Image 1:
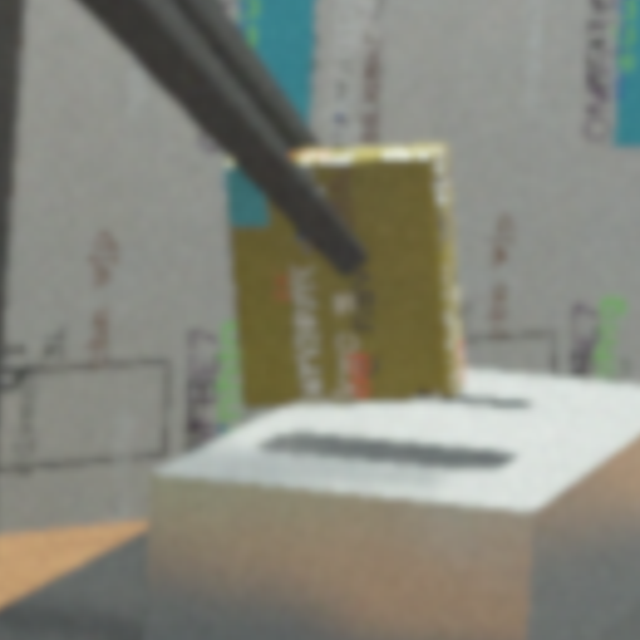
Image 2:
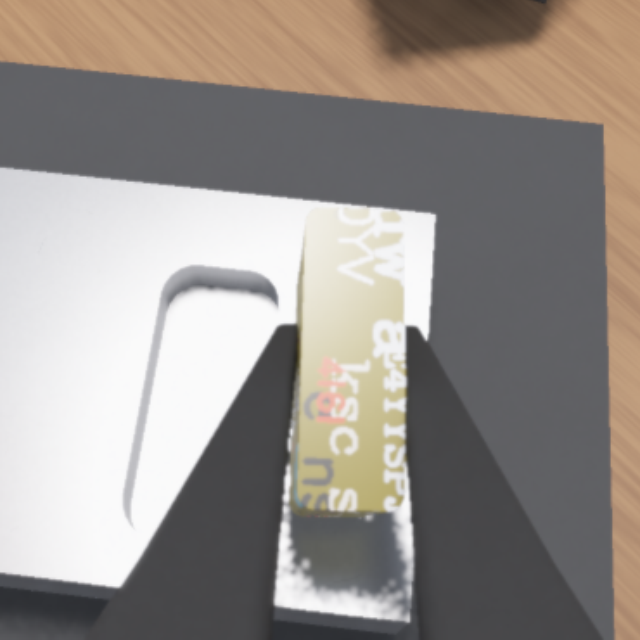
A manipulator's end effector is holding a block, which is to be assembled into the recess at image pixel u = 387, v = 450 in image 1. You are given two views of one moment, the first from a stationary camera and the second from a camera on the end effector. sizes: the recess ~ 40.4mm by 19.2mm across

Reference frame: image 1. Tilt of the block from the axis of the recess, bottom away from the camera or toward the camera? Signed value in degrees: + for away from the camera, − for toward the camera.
1
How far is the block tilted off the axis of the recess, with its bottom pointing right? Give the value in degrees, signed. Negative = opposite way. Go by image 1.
7
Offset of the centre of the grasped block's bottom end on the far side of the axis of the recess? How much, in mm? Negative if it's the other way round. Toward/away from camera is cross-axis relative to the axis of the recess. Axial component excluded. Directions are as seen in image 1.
-19
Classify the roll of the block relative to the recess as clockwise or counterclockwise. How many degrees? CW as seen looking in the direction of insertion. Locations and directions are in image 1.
5 degrees counterclockwise
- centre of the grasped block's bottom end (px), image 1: (354, 397)
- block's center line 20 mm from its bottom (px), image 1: (344, 268)
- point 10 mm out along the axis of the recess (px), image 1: (390, 388)
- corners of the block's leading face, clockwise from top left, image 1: (239, 409), (258, 393), (468, 385), (453, 401)
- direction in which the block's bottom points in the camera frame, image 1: [0.06, 0.99, 0.13]
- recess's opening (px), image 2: (204, 396)
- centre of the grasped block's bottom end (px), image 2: (334, 389)
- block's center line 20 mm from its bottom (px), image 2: (343, 371)
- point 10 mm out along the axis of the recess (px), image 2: (199, 379)
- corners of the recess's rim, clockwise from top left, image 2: (166, 260), (284, 273), (247, 549), (114, 533)
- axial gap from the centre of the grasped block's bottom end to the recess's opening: 12 mm
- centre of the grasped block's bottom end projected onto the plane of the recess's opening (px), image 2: (332, 408)
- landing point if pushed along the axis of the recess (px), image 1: (351, 473)
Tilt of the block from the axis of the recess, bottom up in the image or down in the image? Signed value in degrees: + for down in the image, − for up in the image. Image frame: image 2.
-7
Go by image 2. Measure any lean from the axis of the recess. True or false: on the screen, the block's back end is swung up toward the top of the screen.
False
